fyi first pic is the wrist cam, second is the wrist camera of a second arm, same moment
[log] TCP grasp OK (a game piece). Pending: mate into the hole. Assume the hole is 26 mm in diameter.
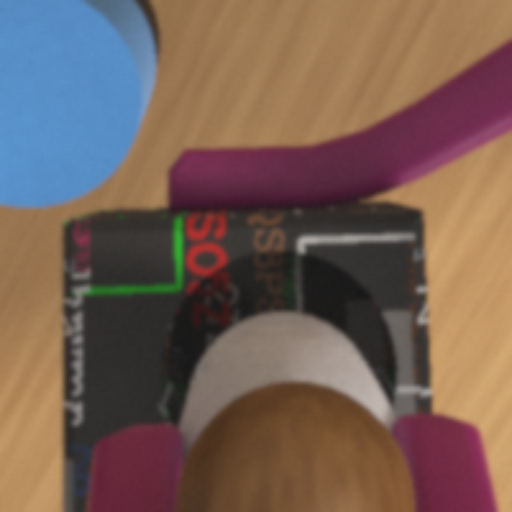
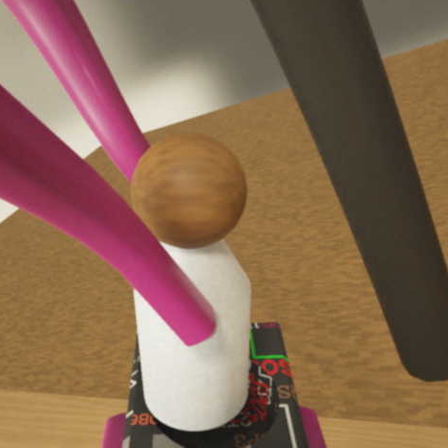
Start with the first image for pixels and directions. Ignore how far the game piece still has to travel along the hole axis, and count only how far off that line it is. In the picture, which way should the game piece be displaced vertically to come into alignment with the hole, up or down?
Up
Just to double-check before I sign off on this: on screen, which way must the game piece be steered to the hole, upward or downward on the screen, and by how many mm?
Upward, 3.6 mm
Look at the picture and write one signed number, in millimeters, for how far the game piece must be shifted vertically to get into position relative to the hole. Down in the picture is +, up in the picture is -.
-3.6 mm
